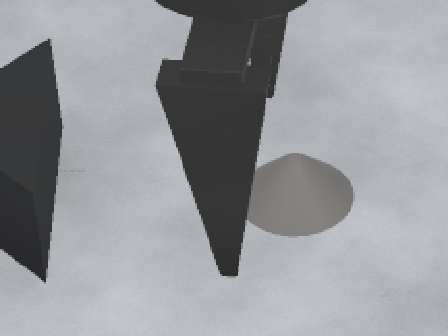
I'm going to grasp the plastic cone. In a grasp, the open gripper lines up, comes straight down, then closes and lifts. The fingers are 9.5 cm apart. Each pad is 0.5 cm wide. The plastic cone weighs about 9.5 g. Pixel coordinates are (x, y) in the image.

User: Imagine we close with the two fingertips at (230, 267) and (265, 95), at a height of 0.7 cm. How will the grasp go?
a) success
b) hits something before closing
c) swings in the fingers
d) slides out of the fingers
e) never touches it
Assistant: e
